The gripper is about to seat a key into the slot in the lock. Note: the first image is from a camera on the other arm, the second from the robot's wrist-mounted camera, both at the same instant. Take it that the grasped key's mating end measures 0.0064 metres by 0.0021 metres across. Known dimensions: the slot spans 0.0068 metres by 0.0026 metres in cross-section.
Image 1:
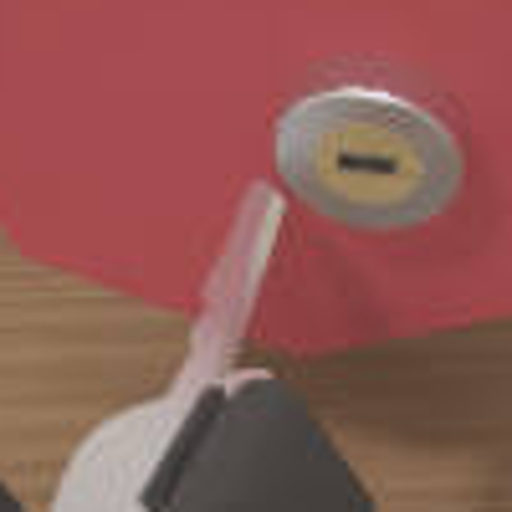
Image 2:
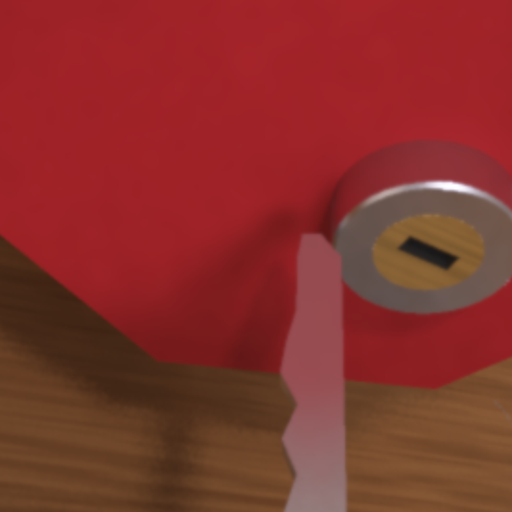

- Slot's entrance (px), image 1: (367, 164)
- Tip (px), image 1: (263, 186)
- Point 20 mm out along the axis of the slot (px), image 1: (330, 292)
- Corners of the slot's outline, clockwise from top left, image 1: (336, 153), (396, 158), (397, 174), (337, 169)
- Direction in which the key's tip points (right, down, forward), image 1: [0.08, -0.65, 0.76]
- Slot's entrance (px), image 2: (428, 253)
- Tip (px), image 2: (311, 240)
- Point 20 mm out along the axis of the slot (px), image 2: (445, 430)
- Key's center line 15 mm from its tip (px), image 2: (310, 368)
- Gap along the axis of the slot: 0.02 cm
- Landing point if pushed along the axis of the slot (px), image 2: (311, 238)
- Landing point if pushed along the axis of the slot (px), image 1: (263, 185)
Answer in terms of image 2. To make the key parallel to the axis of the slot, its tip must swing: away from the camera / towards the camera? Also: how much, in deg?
0.0°
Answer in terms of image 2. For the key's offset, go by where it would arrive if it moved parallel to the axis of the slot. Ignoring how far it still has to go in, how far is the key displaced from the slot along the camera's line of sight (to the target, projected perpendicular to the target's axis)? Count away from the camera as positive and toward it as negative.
-3.1 mm
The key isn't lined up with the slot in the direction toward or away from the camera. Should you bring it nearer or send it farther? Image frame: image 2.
Farther
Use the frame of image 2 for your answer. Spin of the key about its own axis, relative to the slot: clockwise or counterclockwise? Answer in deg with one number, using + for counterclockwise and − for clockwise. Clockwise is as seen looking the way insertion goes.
32.1
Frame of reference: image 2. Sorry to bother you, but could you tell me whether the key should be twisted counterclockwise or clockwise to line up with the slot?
Clockwise
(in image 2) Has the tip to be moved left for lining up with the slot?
No
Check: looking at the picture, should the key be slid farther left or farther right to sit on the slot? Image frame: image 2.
Farther right
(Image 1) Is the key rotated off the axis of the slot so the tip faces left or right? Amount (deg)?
0.0°
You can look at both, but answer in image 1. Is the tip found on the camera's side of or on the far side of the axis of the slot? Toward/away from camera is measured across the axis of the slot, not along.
Far side
